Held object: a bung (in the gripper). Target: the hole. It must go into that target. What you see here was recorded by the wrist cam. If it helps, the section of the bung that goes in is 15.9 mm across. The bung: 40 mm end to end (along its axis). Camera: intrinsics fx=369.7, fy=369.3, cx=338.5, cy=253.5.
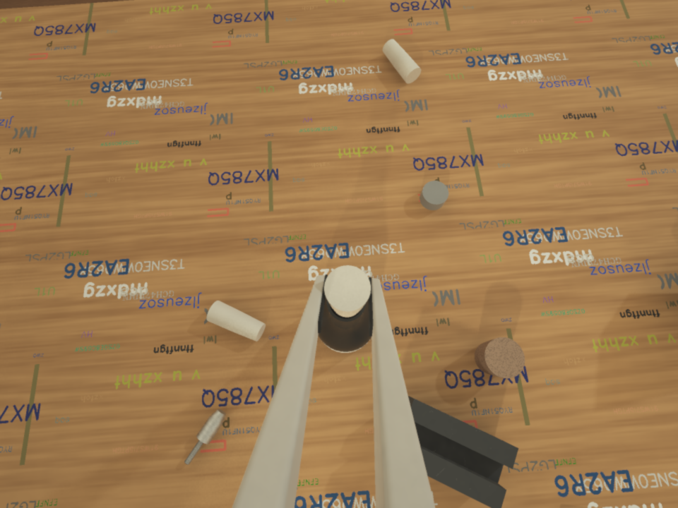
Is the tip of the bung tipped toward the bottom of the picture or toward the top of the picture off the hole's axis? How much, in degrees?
2° up

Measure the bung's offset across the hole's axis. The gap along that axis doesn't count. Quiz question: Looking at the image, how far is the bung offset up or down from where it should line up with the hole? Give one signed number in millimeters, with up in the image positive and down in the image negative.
-1.4 mm

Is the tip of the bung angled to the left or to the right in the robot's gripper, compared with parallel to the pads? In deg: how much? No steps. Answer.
0°
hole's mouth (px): (346, 301)
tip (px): (346, 301)
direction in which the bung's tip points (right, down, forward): [0.02, 0.25, 0.97]
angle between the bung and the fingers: 44°
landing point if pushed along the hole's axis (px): (346, 304)
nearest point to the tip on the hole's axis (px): (346, 299)
